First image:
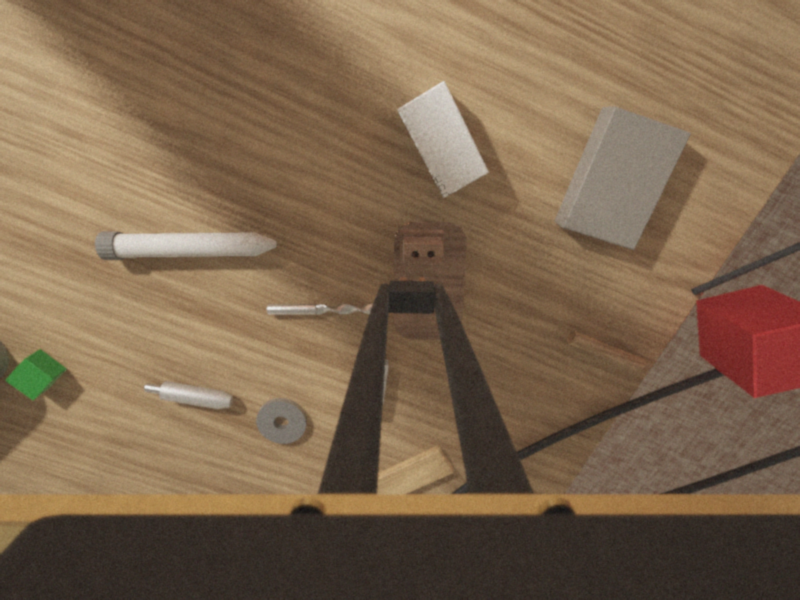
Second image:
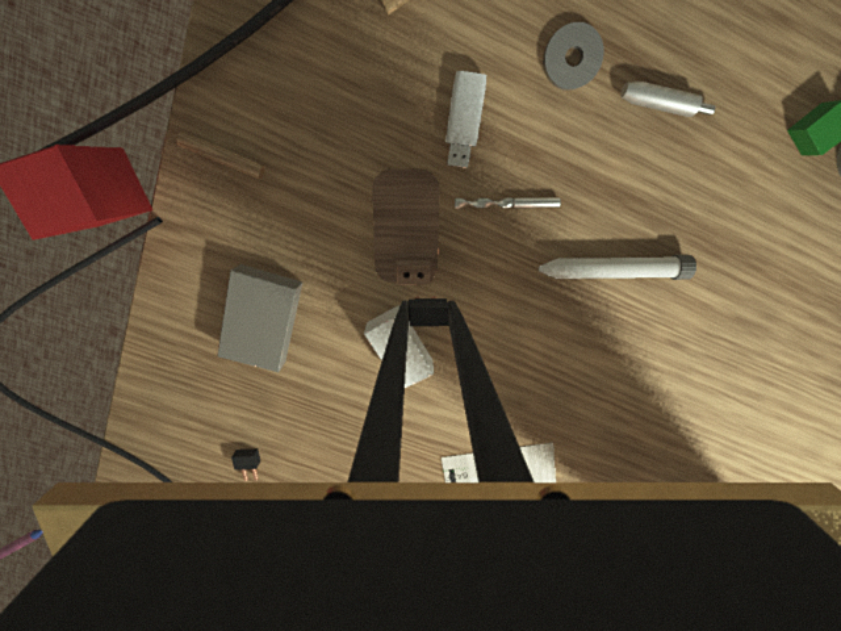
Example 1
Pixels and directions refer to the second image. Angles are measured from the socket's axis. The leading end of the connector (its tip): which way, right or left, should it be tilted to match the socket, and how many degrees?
Right, 3°

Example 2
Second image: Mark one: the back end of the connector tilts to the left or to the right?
right

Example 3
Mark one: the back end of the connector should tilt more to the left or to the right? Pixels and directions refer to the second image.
left

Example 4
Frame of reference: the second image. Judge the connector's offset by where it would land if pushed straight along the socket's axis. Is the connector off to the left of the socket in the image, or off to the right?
It's off to the right.

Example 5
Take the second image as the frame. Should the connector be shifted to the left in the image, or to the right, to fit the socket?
It should be shifted to the left.
